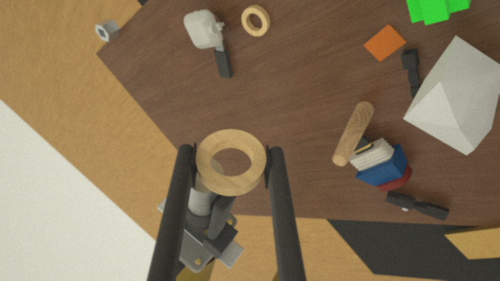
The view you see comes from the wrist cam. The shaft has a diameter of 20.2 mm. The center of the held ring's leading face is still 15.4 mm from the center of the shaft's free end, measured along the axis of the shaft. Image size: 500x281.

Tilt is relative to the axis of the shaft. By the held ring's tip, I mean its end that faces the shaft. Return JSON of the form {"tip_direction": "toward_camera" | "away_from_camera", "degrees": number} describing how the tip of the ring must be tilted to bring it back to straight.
{"tip_direction": "away_from_camera", "degrees": 7}
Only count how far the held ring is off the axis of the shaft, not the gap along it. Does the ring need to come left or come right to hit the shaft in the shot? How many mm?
Left, 12 mm
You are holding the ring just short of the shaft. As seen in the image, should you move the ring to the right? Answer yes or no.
No
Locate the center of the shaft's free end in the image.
(204, 174)
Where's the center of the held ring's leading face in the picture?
(230, 165)
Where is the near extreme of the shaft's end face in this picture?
(201, 192)
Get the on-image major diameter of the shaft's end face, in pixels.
38 px
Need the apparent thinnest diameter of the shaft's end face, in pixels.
35 px
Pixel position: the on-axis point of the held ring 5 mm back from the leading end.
(231, 160)
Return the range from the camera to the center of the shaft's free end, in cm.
17.5 cm
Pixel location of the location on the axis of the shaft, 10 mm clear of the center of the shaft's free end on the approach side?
(205, 167)
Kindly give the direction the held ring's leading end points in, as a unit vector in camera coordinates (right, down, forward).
[-0.06, 0.58, 0.81]
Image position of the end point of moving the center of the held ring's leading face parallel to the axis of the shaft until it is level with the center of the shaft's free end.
(227, 176)
